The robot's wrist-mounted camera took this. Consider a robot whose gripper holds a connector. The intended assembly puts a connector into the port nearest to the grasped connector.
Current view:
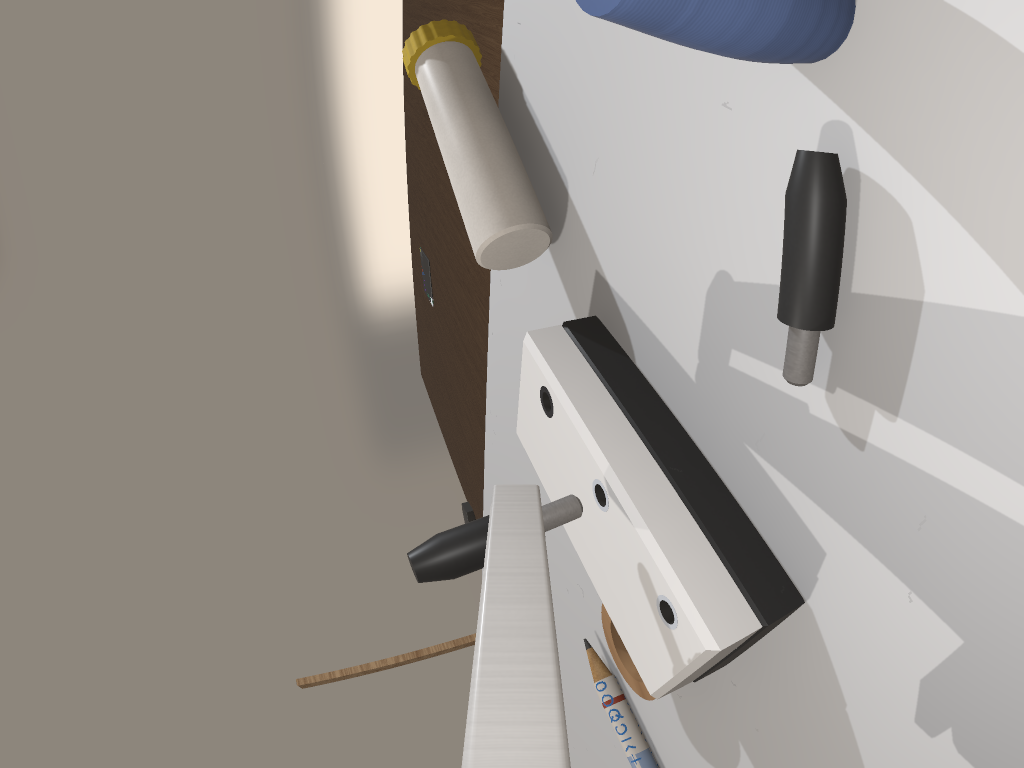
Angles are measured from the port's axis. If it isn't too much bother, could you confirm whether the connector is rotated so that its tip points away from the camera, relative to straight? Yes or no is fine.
Yes
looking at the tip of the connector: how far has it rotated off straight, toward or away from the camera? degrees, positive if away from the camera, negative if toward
+3°
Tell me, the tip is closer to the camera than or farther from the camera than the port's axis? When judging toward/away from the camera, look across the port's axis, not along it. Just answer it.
closer
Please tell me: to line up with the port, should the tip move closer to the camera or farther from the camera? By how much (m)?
farther, 0.0063 m
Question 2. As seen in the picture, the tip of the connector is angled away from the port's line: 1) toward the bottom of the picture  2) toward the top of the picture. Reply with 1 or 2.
2
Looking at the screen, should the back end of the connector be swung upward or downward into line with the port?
upward
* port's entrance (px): (600, 495)
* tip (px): (578, 504)
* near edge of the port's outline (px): (605, 493)
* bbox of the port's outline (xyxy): [594, 483, 606, 507]
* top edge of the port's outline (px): (596, 484)
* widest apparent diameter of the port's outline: 24 px
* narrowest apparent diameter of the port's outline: 9 px
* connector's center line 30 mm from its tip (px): (450, 554)
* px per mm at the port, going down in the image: 4.2
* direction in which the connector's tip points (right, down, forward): [0.90, -0.27, 0.36]
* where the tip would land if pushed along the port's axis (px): (611, 493)
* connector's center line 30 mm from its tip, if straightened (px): (446, 544)
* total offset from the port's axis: 0.0063 m
